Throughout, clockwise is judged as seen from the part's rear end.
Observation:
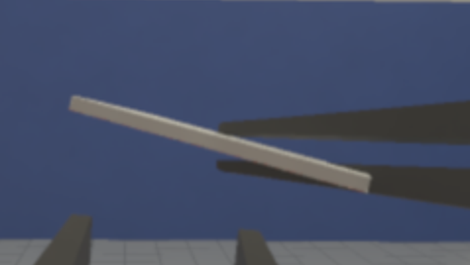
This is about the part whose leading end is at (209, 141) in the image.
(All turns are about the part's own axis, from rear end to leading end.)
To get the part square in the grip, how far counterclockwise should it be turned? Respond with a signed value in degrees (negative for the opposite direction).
-14
